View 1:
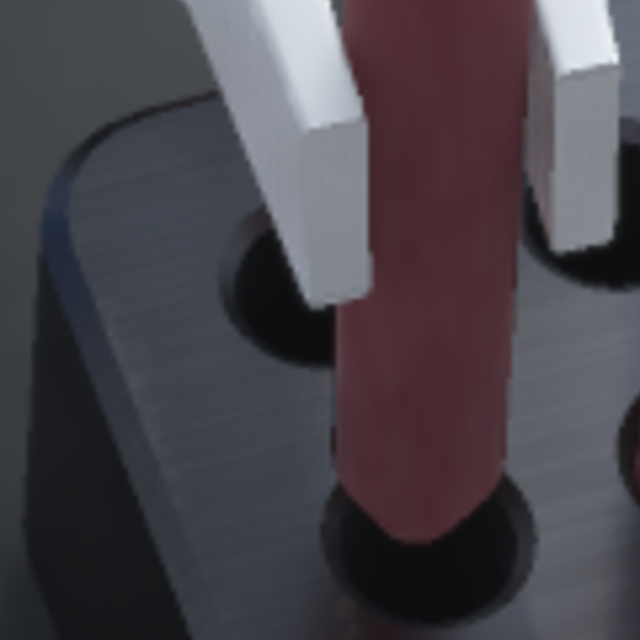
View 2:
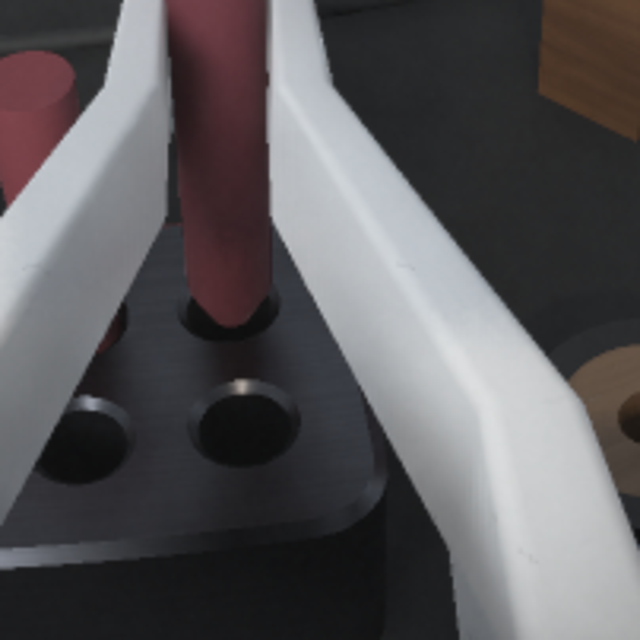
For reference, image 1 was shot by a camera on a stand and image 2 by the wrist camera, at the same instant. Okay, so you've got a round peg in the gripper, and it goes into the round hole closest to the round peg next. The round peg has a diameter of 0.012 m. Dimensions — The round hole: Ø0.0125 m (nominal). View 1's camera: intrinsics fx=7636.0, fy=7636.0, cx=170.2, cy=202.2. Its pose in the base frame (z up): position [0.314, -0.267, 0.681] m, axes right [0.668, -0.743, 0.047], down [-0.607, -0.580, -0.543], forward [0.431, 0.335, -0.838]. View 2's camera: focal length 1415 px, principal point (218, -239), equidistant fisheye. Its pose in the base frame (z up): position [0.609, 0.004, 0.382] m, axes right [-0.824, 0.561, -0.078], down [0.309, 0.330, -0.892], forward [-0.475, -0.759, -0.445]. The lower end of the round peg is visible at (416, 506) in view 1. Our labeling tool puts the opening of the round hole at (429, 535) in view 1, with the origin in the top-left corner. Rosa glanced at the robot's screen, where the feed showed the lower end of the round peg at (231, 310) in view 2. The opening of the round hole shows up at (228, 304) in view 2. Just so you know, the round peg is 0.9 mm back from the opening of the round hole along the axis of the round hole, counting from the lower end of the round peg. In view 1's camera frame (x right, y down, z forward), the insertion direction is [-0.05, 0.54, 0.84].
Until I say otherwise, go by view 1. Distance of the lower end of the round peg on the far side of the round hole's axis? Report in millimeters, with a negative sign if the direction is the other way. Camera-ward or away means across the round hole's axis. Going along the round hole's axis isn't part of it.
1.7
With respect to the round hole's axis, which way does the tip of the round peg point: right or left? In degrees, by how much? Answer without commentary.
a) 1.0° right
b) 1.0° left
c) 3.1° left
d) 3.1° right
d
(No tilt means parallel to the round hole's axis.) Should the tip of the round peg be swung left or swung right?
It should be swung left.
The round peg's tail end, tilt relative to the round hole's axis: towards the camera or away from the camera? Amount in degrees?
1.4° away
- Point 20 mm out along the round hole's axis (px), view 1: (451, 384)
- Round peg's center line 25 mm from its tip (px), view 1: (425, 304)
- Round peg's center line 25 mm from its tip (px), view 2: (225, 191)
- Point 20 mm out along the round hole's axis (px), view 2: (217, 207)
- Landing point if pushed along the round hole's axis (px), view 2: (231, 314)
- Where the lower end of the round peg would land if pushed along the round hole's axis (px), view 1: (415, 512)
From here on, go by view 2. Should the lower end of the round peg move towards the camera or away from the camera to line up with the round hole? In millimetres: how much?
2.0 mm away
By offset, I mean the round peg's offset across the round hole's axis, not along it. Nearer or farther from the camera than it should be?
nearer
